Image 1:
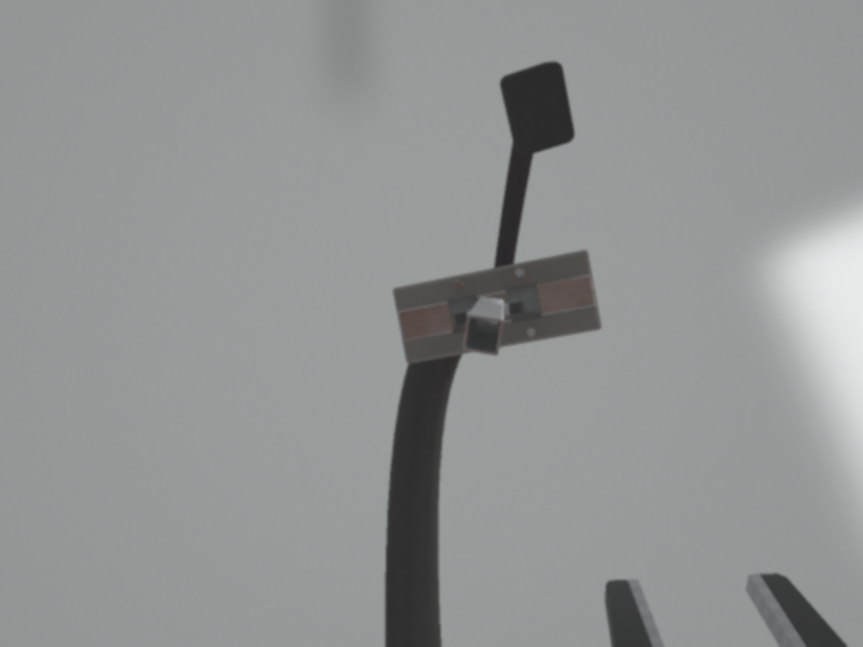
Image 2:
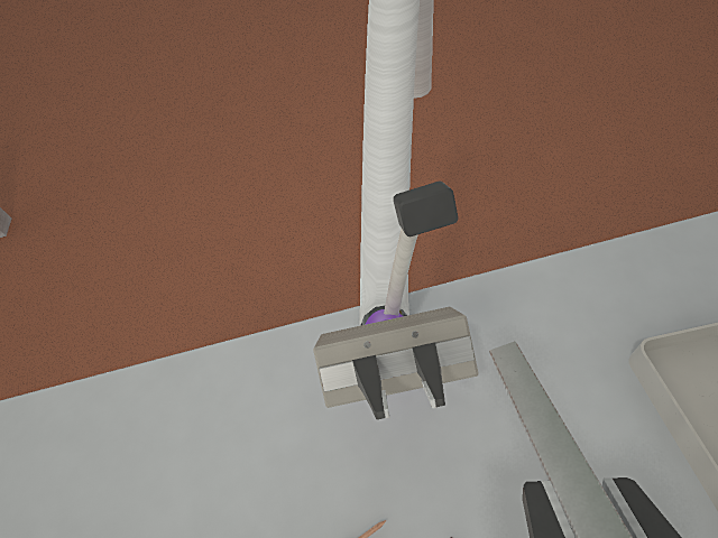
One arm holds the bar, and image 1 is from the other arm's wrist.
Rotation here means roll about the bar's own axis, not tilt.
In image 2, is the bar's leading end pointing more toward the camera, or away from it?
Away
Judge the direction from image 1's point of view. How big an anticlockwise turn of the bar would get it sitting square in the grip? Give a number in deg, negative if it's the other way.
+19.5
